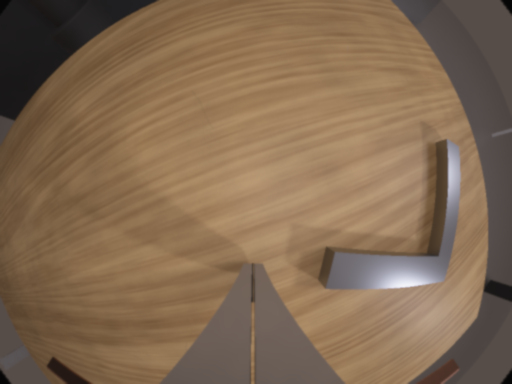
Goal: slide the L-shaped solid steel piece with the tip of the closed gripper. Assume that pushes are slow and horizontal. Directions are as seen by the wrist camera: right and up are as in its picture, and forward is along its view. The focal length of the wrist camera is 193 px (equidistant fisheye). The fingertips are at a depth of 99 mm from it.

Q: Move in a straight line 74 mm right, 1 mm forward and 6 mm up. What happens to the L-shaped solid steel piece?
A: It slides along with almost no turn.
